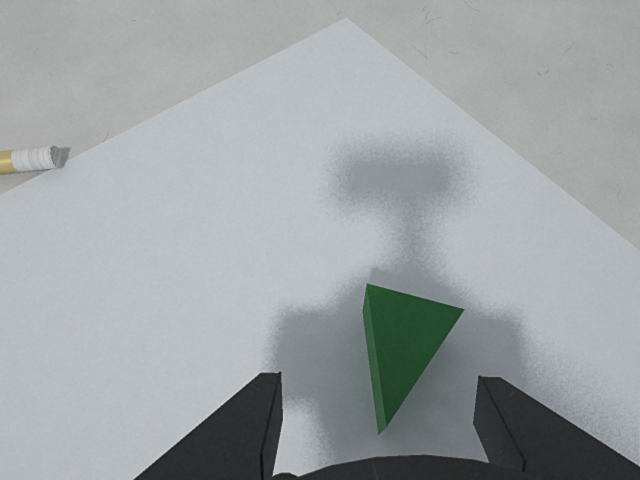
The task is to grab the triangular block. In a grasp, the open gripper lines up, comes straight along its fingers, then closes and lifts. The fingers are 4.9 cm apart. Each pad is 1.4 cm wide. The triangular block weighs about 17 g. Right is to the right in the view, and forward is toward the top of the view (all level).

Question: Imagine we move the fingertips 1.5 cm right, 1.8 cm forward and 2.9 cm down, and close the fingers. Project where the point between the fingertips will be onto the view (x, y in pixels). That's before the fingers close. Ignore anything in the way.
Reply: (413, 354)

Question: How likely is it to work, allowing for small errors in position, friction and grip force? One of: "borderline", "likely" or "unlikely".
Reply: likely
